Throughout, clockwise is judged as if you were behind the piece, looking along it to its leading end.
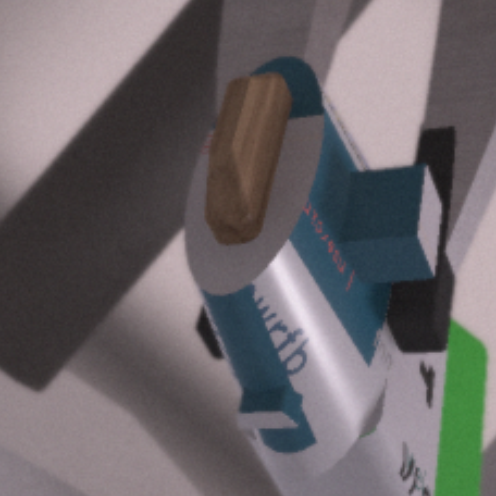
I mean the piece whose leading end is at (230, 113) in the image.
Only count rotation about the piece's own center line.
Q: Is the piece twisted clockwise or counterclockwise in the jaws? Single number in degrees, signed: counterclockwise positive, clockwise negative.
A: -1.9
